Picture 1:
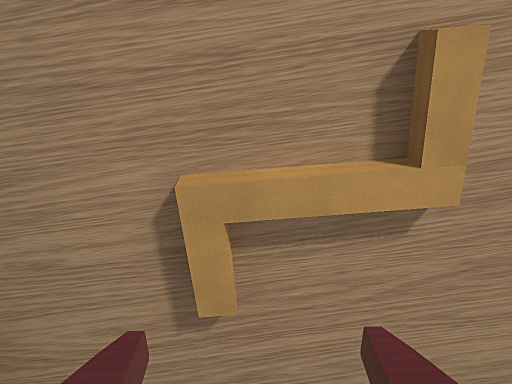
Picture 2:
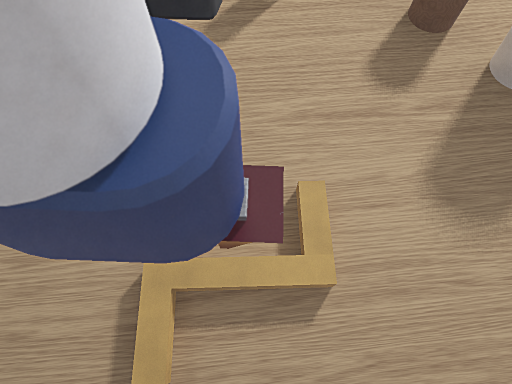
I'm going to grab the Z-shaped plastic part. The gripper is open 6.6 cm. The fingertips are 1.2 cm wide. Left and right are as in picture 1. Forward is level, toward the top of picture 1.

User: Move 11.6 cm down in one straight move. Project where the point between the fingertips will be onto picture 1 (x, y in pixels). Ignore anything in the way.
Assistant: (252, 190)

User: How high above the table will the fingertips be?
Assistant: 1.0 cm

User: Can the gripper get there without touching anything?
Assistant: No
